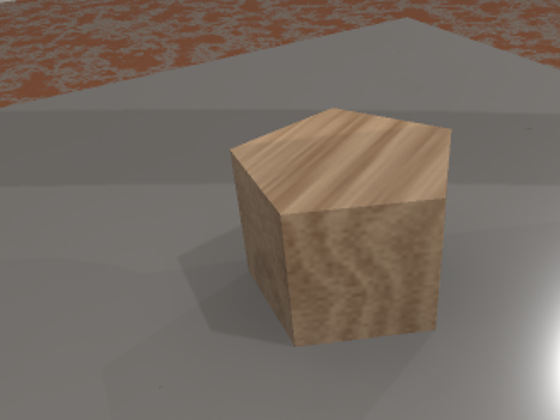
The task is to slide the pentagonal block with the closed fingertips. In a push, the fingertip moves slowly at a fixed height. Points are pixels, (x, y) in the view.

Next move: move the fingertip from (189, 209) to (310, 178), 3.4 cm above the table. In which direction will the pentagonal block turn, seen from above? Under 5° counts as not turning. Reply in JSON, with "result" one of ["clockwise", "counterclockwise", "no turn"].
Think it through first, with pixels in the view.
In the view, it goes mostly right.
The center of mass is at (349, 221). Projected to the push's height, it's at (348, 185).
The push's line passes above the center of mass.
Pushing right, above the center of mass, turns it clockwise.
Answer: {"result": "clockwise"}
